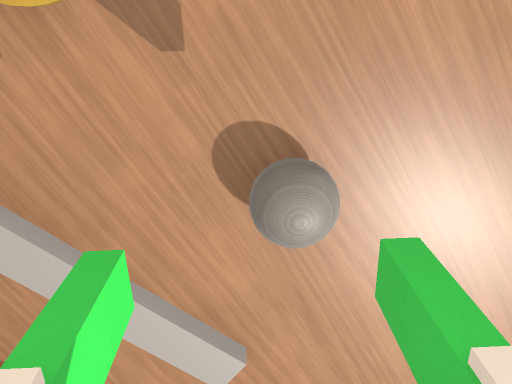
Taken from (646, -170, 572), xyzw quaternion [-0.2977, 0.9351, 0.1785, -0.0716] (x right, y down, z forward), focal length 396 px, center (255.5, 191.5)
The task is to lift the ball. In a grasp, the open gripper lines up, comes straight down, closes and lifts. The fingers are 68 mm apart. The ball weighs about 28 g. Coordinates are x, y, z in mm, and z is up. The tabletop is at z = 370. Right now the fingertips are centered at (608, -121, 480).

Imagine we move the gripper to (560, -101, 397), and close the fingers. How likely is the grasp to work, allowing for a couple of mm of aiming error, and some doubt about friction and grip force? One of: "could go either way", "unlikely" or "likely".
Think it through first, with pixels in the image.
Open fingertips: (238, 257) and (371, 251)
Their height above the table: 27 mm
Way in: clear.
The fingers overlap it by 9 mm from their tips.
They only catch its edge, so the first finger pushes it aside.
Answer: unlikely
